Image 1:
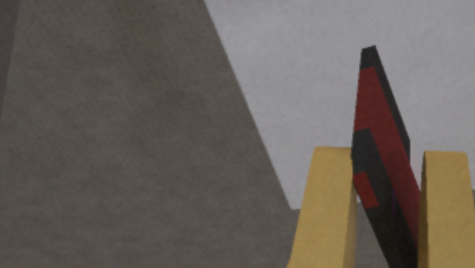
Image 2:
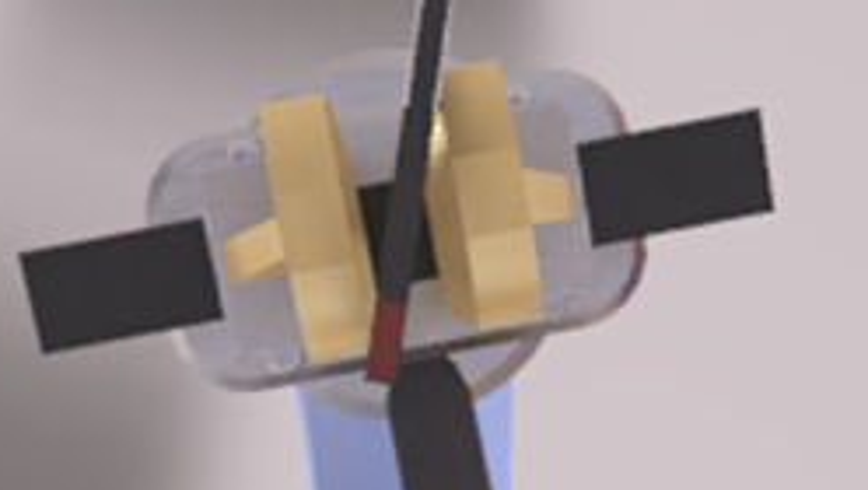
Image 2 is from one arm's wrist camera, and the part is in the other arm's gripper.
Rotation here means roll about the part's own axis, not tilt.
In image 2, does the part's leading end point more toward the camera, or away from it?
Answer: toward

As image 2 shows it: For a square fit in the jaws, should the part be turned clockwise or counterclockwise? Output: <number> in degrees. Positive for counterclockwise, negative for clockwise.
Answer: 20

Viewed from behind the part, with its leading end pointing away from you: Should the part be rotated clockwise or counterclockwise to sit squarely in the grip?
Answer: clockwise

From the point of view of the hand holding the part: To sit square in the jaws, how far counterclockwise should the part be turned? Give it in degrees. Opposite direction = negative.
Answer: -20

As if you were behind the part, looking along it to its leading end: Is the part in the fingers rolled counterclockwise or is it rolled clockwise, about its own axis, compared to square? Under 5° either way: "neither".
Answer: counterclockwise
